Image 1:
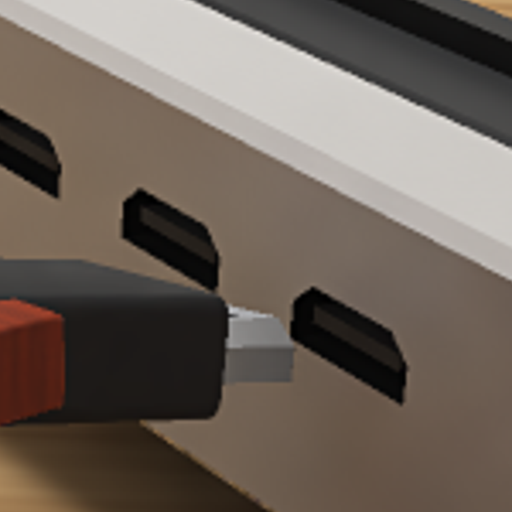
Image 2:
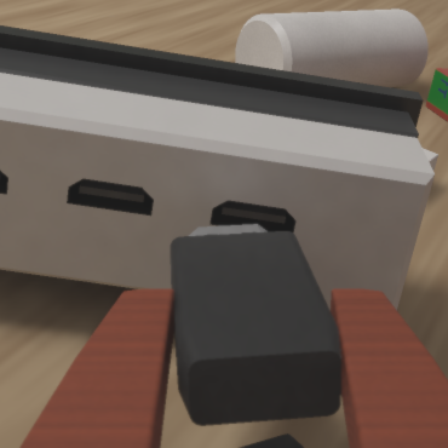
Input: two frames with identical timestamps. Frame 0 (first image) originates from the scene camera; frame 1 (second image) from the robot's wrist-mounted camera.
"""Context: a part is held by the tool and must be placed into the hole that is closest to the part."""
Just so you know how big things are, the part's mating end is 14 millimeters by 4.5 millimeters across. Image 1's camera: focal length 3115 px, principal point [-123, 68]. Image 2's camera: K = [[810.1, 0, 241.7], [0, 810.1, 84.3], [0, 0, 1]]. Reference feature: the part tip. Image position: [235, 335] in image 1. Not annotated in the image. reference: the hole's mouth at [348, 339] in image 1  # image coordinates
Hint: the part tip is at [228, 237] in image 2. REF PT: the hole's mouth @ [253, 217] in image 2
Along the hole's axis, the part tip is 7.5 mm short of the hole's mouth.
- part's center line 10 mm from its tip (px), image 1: [135, 337]
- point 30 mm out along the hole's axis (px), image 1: [13, 394]
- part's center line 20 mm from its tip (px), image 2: [242, 293]
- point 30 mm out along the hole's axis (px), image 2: [257, 325]
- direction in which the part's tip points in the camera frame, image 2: [-0.12, -0.21, 0.97]
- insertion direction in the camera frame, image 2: [0.00, -0.35, 0.94]
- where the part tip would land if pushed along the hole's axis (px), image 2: [228, 215]
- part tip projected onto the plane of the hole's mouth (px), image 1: [314, 323]
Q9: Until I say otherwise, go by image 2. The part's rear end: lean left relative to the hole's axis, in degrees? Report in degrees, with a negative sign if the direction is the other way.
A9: -6.5
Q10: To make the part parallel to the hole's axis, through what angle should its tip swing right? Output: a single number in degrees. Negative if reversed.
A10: 6.5
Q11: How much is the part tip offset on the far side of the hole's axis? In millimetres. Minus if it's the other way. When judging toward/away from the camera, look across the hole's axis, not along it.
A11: -0.5
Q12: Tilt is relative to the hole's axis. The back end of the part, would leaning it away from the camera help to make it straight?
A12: Yes
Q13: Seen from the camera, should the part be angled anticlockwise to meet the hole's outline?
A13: No
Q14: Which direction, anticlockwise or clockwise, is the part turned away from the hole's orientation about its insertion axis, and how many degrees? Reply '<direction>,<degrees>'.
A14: anticlockwise,9.6
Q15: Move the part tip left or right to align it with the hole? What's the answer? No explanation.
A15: right
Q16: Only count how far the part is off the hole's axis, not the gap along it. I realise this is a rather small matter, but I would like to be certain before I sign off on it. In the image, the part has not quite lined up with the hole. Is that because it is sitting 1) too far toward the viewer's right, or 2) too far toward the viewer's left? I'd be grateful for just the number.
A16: 2
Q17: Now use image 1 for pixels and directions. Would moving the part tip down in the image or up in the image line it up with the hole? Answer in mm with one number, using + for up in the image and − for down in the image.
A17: -1.7
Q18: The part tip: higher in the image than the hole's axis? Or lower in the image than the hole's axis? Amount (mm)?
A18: 1.7 mm higher
